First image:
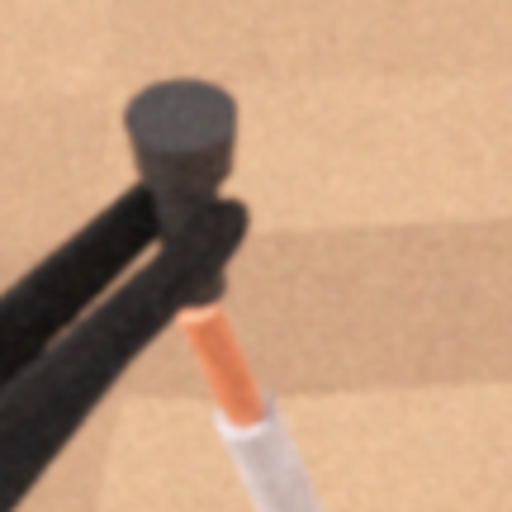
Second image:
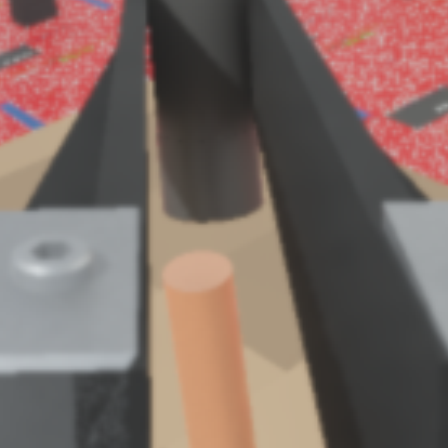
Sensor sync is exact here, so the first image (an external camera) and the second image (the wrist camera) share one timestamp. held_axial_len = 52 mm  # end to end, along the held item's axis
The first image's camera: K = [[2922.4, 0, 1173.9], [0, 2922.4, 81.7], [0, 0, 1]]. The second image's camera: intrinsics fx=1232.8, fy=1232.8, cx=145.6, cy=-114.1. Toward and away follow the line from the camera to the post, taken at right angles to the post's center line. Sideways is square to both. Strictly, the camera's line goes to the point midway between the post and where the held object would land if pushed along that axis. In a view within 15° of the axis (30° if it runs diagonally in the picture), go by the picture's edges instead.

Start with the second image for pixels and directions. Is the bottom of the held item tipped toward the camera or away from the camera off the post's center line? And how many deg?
toward, 14°
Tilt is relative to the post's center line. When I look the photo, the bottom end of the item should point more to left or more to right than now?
right
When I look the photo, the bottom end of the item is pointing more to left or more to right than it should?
left
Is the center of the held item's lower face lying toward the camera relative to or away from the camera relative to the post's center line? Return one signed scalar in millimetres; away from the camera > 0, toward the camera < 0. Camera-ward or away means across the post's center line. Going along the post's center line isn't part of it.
-1
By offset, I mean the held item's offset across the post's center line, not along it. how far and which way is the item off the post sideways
3 mm right
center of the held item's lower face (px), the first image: [194, 289]
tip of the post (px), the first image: [195, 305]
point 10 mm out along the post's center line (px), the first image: [184, 280]
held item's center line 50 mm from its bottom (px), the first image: [181, 121]
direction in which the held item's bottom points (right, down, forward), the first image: [-0.16, 0.74, 0.65]
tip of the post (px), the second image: [197, 271]
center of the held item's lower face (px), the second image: [213, 207]
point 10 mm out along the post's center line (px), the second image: [187, 205]
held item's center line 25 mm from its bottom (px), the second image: [196, 20]
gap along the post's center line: 10 mm
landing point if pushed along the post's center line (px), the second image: [222, 270]
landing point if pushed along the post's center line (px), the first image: [206, 313]
